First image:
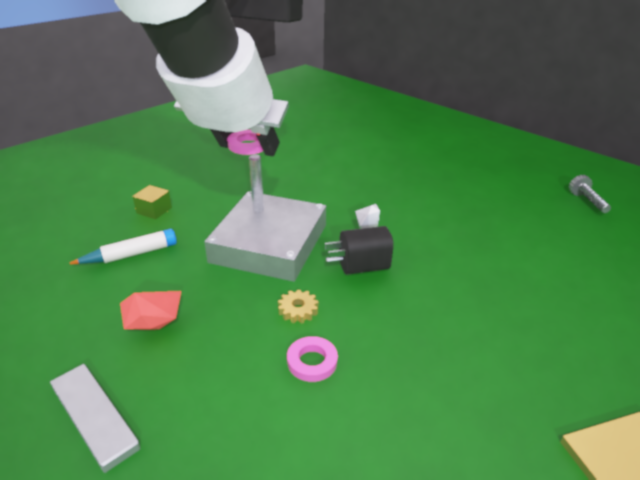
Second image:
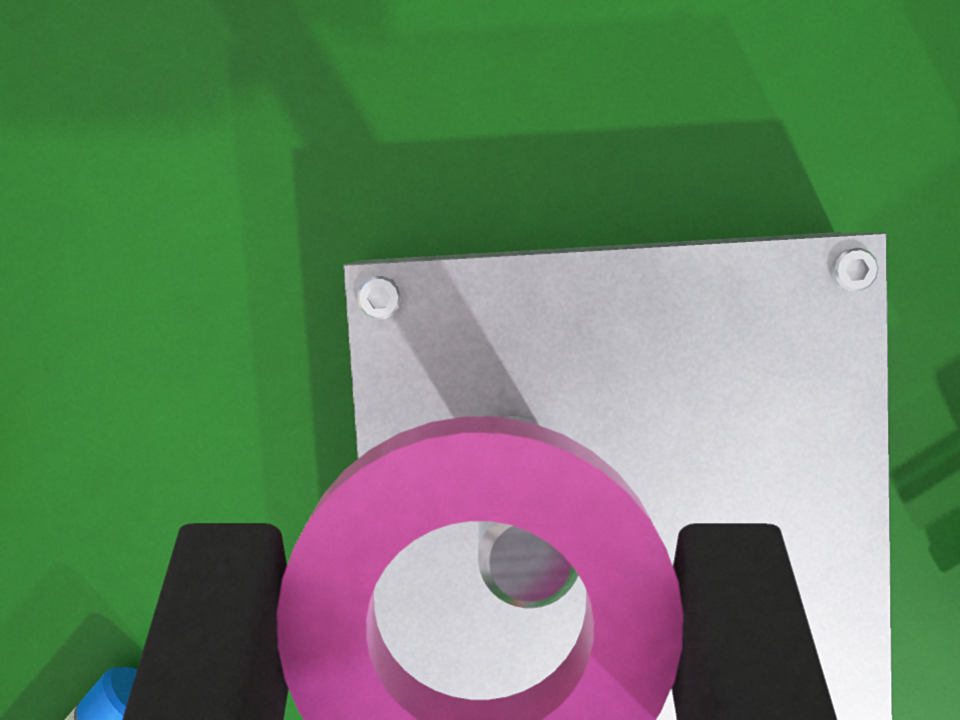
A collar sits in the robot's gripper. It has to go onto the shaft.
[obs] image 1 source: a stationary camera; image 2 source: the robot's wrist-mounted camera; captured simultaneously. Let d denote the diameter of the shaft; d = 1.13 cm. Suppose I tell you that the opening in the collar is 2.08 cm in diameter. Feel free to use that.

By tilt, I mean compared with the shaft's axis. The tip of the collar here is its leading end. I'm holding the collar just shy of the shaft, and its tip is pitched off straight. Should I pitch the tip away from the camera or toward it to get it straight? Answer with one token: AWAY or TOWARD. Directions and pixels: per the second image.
AWAY
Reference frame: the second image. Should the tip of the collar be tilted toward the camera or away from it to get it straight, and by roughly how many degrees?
Away from the camera, 2°
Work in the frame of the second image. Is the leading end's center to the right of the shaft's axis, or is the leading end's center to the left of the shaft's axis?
Left
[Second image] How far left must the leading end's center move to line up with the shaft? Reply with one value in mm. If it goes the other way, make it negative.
-5
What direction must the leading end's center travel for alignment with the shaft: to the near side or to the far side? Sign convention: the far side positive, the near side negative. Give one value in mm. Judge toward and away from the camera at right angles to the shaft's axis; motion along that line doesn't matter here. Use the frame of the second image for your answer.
0
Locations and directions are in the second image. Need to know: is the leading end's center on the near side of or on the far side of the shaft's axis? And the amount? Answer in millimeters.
0 mm
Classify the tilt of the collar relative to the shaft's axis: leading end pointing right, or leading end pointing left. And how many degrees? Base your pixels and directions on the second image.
0°
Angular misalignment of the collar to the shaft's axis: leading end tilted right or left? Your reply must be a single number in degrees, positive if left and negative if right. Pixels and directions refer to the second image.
0
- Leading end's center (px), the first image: x=248, y=145
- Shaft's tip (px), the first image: x=254, y=156
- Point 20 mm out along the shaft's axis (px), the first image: x=253, y=136
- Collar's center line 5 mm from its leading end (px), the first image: x=248, y=140
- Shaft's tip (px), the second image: x=530, y=562
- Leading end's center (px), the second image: x=480, y=600
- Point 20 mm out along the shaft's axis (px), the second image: x=541, y=632
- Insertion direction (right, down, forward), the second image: [0.00, -0.12, 0.99]
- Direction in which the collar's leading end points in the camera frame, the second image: [0.00, -0.16, 0.99]
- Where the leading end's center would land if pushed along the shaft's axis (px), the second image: x=480, y=566
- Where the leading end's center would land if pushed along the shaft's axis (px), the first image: x=249, y=155
